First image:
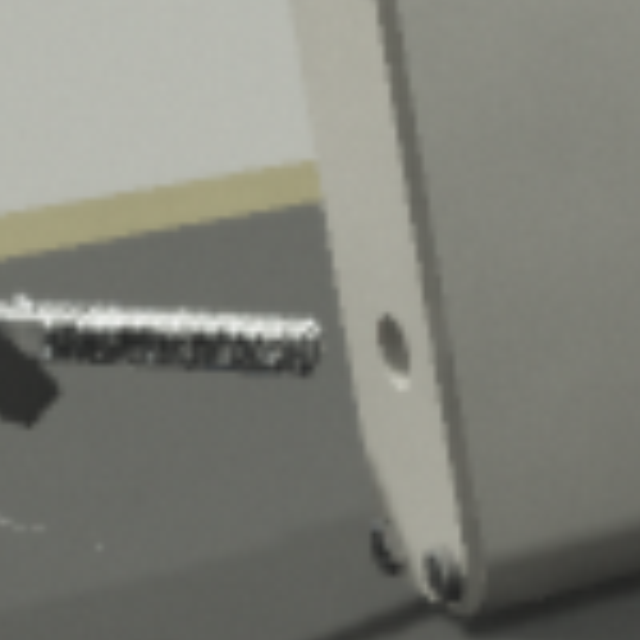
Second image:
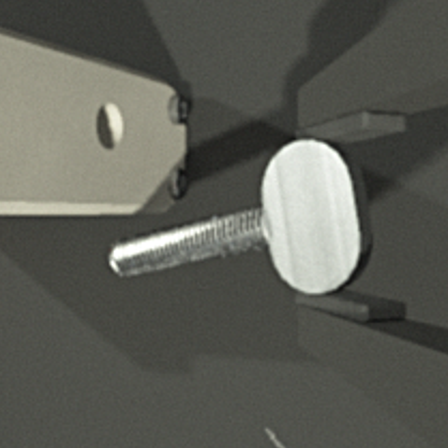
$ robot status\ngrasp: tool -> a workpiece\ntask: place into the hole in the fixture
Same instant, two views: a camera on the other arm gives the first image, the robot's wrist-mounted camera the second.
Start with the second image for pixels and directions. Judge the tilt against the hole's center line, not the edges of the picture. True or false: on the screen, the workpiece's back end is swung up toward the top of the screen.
True
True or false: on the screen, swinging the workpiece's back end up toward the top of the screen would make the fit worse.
True
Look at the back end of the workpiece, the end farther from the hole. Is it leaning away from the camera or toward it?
Toward it
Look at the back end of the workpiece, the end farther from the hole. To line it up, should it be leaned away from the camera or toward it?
Away
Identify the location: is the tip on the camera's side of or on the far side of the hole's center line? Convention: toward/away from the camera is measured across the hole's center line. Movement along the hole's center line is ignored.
far side
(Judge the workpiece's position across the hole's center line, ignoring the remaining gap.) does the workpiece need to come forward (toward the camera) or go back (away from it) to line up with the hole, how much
forward, 2 mm
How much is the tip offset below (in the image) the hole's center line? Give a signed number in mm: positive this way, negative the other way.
21
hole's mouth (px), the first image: (394, 350)
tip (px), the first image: (308, 348)
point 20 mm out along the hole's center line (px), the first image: (192, 393)
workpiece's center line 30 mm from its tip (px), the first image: (27, 329)
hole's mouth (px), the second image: (109, 126)
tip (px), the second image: (123, 257)
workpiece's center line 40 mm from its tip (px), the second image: (334, 212)
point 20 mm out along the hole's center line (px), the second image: (225, 119)
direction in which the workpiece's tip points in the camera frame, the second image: [-0.81, 0.17, 0.56]
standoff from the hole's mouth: 1 mm
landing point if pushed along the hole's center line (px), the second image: (117, 257)
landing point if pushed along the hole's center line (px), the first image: (317, 346)
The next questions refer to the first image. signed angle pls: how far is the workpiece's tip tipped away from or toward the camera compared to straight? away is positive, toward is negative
+14°
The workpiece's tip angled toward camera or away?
away
